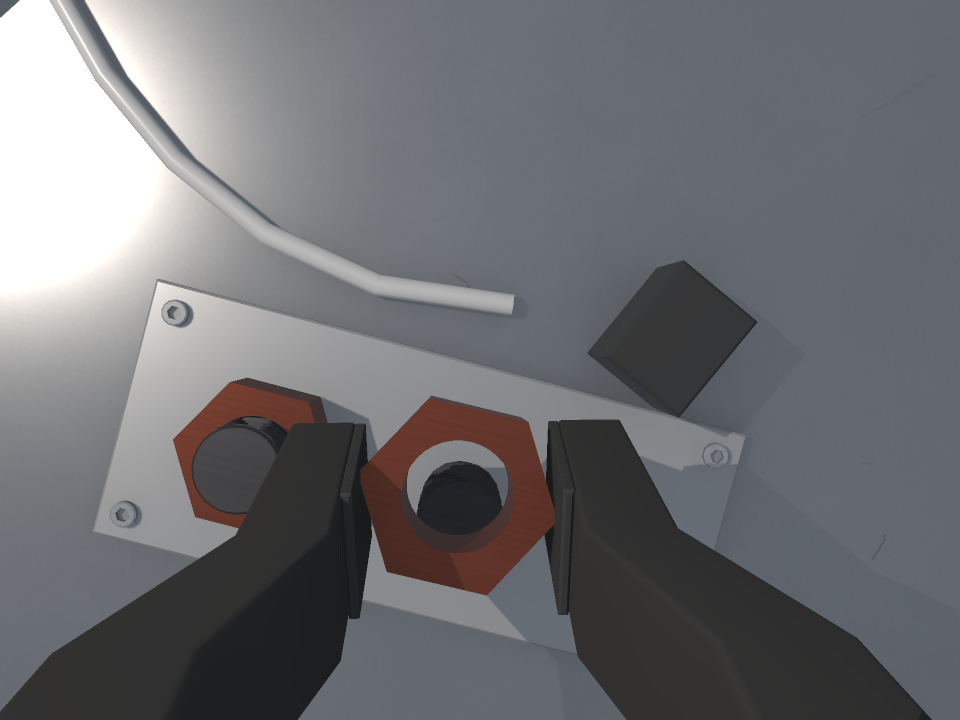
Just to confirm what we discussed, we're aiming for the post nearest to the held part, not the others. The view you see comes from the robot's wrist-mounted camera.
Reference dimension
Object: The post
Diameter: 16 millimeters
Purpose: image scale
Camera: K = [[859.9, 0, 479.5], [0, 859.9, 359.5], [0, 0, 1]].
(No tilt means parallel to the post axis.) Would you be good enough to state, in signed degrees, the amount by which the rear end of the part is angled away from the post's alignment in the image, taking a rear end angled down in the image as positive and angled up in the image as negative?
-3.0°

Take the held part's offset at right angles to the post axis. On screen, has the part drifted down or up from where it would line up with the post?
Up

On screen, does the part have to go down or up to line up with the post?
Down
